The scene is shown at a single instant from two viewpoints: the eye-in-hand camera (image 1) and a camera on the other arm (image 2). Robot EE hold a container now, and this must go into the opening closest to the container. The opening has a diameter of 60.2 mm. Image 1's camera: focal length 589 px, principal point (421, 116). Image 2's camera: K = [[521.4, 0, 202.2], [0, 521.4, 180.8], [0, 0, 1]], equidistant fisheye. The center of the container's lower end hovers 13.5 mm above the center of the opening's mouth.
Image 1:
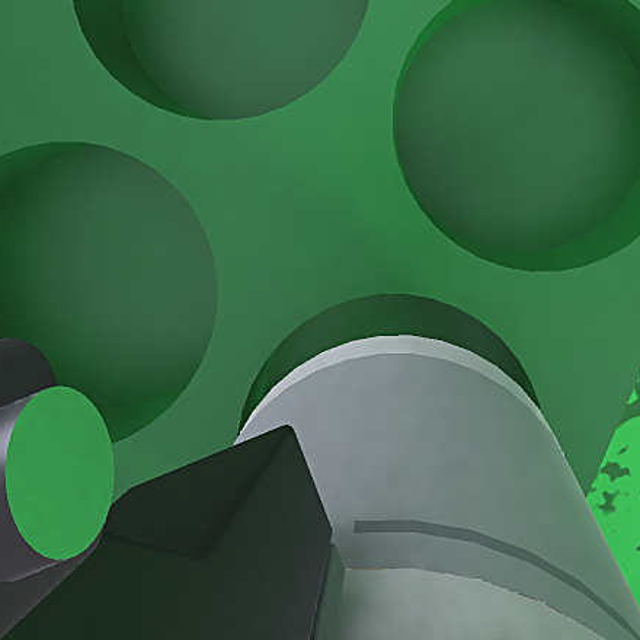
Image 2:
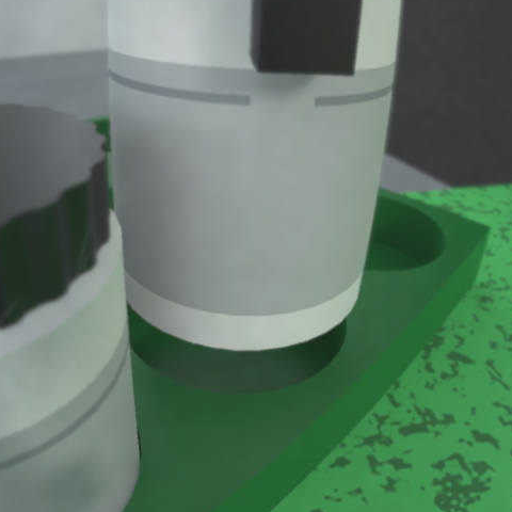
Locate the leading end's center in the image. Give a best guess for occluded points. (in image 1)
(396, 506)
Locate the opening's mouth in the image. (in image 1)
(392, 450)
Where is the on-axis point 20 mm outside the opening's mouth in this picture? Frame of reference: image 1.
(388, 515)
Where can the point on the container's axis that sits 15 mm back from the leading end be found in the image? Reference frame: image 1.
(394, 570)
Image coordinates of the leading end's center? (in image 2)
(239, 276)
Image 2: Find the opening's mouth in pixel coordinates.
(234, 312)
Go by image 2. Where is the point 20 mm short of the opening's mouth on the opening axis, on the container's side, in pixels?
(238, 248)
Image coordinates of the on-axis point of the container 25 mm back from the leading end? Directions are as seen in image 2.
(244, 184)
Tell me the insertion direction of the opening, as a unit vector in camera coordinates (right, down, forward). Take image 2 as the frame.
[-0.02, 0.92, 0.39]
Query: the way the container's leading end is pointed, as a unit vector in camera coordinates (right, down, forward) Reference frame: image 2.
[-0.02, 0.92, 0.39]
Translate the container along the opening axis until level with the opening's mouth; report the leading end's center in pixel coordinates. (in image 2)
(236, 319)
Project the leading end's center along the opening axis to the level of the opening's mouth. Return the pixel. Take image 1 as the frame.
(398, 463)
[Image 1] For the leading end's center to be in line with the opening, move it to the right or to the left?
Left
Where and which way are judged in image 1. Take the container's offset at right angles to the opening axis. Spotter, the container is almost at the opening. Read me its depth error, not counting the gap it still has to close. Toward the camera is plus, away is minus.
-2.5 mm
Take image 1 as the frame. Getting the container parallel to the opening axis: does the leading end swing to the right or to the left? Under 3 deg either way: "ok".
ok
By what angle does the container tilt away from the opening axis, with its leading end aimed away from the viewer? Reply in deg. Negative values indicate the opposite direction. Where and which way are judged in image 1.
0.0
